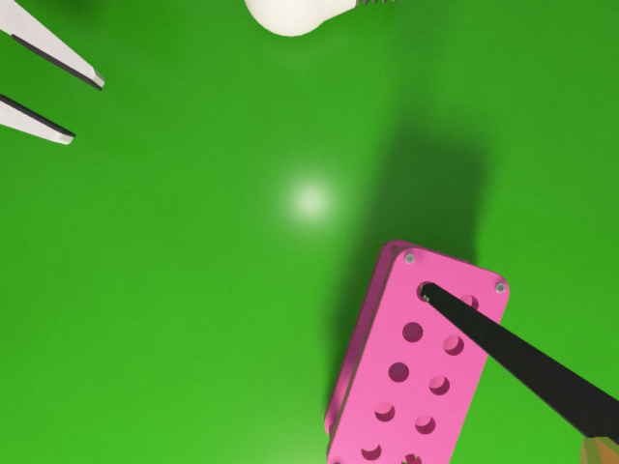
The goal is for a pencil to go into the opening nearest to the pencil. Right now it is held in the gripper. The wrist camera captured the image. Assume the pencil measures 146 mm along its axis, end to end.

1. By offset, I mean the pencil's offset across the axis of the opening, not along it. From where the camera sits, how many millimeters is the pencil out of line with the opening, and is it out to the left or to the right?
4 mm, to the left
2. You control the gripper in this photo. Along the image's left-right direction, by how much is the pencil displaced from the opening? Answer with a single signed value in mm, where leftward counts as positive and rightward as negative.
+4 mm
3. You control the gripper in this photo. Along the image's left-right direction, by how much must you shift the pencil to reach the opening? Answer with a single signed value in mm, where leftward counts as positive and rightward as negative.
-4 mm
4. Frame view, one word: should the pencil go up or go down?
down
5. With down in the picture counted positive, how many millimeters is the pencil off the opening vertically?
-4 mm
